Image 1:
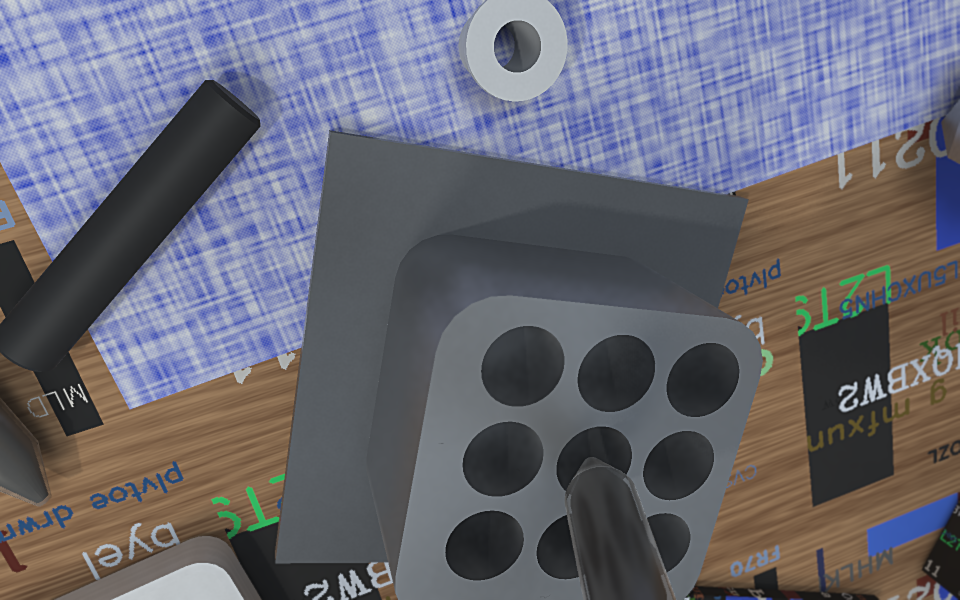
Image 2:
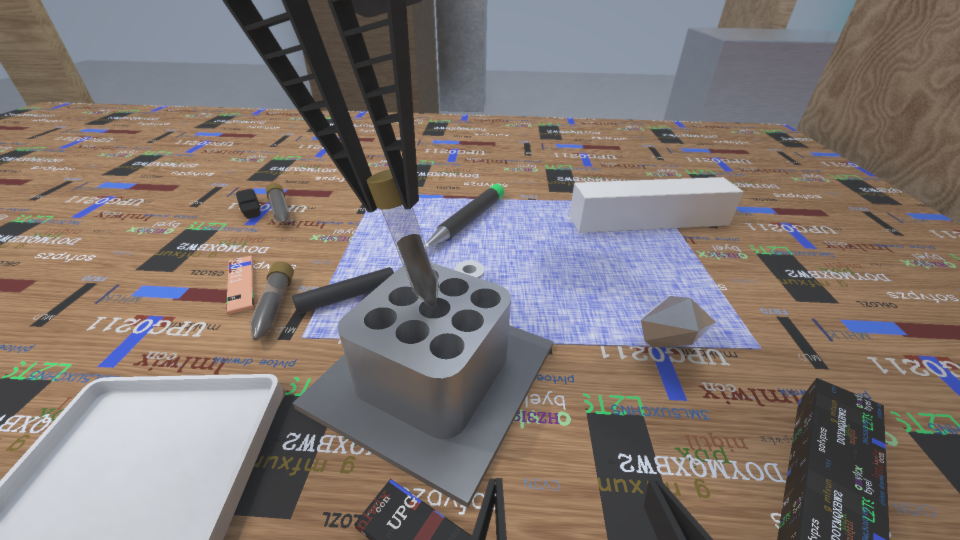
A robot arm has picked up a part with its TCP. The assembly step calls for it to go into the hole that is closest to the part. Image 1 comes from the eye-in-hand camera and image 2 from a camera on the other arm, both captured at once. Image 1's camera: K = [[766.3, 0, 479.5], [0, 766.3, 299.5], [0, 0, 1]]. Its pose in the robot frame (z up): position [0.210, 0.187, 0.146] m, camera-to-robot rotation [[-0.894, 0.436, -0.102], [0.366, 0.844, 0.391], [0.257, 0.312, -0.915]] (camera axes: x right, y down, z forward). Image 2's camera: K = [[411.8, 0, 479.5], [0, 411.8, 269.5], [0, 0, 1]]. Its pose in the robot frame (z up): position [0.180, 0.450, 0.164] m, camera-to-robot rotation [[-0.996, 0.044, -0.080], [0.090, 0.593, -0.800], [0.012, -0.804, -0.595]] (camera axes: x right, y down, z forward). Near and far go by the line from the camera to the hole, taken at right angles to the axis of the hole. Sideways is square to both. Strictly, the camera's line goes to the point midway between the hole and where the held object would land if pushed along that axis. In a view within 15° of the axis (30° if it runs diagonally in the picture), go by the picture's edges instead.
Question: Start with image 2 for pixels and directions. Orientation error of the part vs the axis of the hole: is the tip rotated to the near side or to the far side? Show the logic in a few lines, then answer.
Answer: If it were straight, the part would be seen about 49° from end-on
It's seen about 56° from end-on
Its rear end leans 56 - 49 = 7° to the far side, so its tip points to the near side
Answer: near side
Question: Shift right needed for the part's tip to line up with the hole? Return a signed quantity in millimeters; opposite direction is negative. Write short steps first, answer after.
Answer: Tip at (433, 306), hole at (434, 307)
Gap along the axis ≈ 0.6 mm
Pushed straight in, it lands at (433, 307)
Its miss has a component of 1.5 px left
Scale that way ≈ 1.91 px/mm
Offset = 1.5 / 1.91 = 0.8 mm
Answer: 0.8
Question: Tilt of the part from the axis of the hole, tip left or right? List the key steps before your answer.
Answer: Tip at (433, 306)
50 mm back along its center line: (402, 222)
If it were straight, that would be at (426, 224)
The difference has a component of 24.7 px left
At about 2.19 px/mm, that's 24.7 / 2.19 = 11.3 mm
Its rear end leans asin(11.3 / 50) = 13° that way, so its tip points right
Answer: right
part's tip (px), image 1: (591, 464)
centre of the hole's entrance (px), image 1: (594, 463)
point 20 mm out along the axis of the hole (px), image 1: (637, 518)
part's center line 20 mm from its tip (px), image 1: (607, 522)
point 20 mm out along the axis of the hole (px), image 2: (432, 277)
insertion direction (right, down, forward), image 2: [-0.01, 0.80, 0.59]
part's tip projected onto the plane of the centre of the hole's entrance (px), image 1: (590, 462)
